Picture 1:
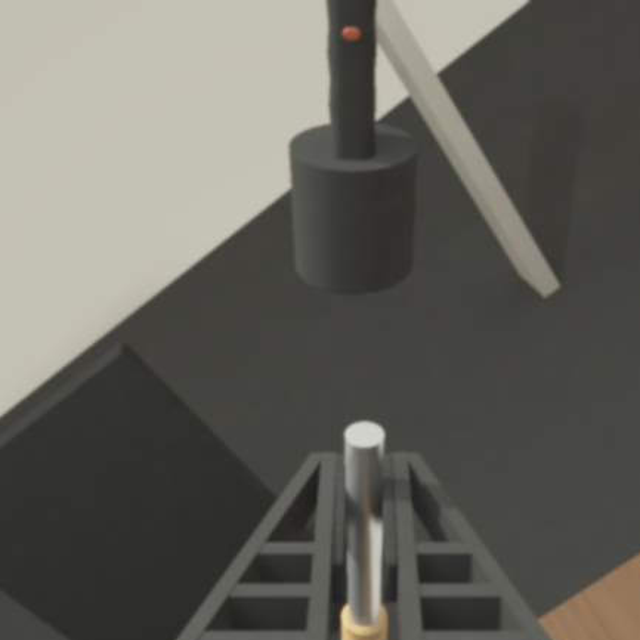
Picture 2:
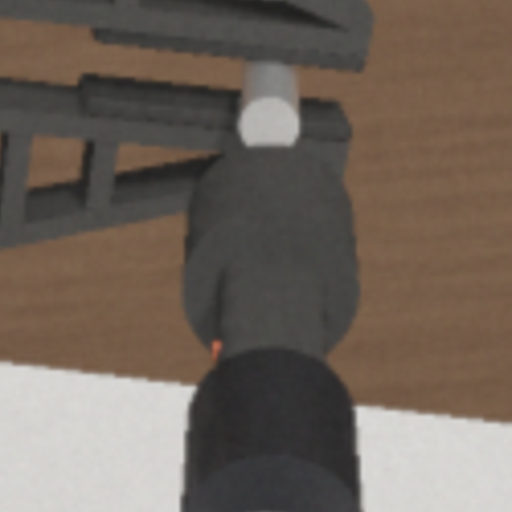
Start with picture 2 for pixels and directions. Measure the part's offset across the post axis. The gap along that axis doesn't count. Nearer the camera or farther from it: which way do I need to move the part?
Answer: Farther from it.
